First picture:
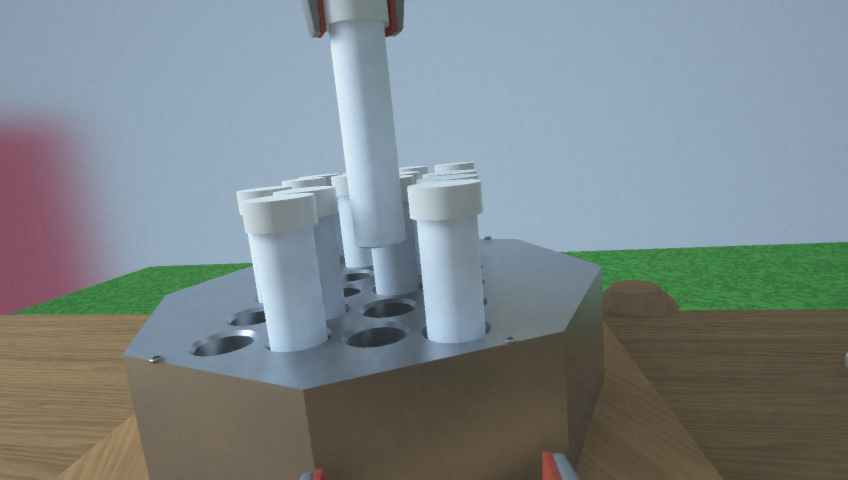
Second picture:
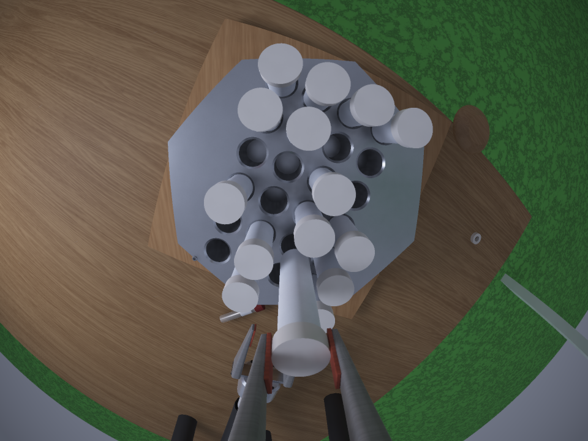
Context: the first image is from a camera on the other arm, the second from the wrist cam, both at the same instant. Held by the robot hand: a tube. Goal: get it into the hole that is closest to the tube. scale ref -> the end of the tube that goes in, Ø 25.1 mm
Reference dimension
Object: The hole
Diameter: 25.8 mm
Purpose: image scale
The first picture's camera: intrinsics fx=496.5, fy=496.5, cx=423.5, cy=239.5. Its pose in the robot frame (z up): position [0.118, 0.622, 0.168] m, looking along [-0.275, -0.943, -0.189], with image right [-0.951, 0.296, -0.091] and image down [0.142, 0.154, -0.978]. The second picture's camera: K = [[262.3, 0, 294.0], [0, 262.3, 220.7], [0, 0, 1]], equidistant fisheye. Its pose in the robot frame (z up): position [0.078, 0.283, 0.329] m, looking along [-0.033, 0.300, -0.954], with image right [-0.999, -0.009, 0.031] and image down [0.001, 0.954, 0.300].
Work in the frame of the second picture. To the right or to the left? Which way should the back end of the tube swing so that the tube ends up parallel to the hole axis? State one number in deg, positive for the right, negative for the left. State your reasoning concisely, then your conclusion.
Tip at (294, 261)
50 mm back along its center line: (296, 292)
If it were straight, that would be at (297, 292)
The difference has a component of 0.3 px to the left
At about 1.42 px/mm, that's 0.3 / 1.42 = 0.2 mm
Its back end leans asin(0.2 / 50) = 0° that way
Answer: 0
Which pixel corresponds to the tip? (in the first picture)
(381, 243)
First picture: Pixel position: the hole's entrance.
(388, 307)
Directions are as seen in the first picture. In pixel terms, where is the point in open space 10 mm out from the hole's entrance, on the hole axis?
(386, 288)
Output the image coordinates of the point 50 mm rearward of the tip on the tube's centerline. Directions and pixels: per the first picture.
(369, 140)
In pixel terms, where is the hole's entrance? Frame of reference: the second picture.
(293, 246)
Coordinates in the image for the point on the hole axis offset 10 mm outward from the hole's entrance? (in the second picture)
(294, 250)
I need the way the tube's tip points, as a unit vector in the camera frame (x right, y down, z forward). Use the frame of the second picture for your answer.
[-0.03, -0.30, 0.95]
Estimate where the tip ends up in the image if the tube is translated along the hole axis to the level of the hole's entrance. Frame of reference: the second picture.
(293, 246)
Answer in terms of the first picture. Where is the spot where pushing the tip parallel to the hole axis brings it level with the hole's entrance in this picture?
(388, 307)
